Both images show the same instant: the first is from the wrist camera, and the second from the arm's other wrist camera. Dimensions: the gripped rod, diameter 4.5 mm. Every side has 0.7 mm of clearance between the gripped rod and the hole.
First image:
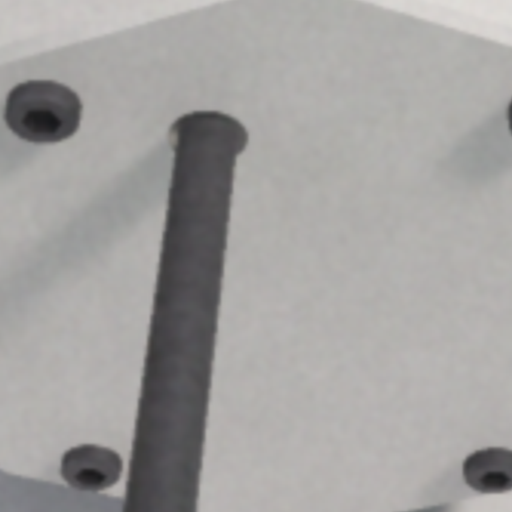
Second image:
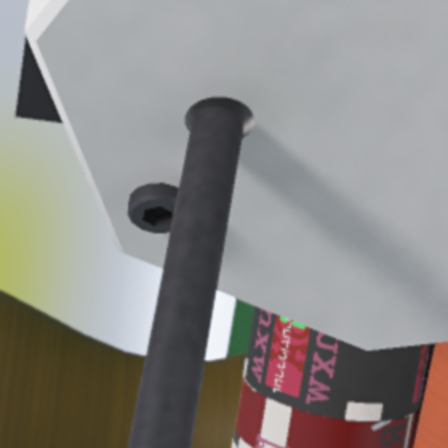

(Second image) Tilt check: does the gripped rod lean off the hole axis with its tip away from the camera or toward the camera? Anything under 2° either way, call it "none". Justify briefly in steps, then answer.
Tip at (218, 124)
20 mm back along its center line: (182, 320)
If it were straight, that would be at (213, 318)
The difference has a component of 4.1 px away from the camera
At about 7.8 px/mm, that's 4.1 / 7.8 = 0.5 mm
Its tail end leans asin(0.5 / 20) = 1° that way, so its tip points toward the camera
So: none

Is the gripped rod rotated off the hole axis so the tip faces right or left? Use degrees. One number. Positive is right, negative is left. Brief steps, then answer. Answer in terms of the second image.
Tip at (218, 124)
20 mm back along its center line: (182, 320)
If it were straight, that would be at (213, 318)
The difference has a component of 30.8 px left
At about 13.21 px/mm, that's 30.8 / 13.21 = 2.3 mm
Its tail end leans asin(2.3 / 20) = 7° that way, so its tip points right
So: +7
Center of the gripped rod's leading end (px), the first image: (207, 140)
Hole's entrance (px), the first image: (207, 137)
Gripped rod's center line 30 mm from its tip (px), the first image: (163, 481)
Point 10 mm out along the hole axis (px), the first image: (201, 247)
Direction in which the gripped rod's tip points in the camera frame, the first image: [0.04, -0.63, 0.77]
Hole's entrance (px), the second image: (219, 120)
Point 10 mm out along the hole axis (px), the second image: (217, 212)
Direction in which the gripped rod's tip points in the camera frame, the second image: [0.11, -0.72, 0.68]
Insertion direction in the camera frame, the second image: [0.00, -0.71, 0.70]
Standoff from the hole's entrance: 0.4 mm
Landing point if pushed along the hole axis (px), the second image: (218, 120)
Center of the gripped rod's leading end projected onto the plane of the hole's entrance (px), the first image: (207, 136)
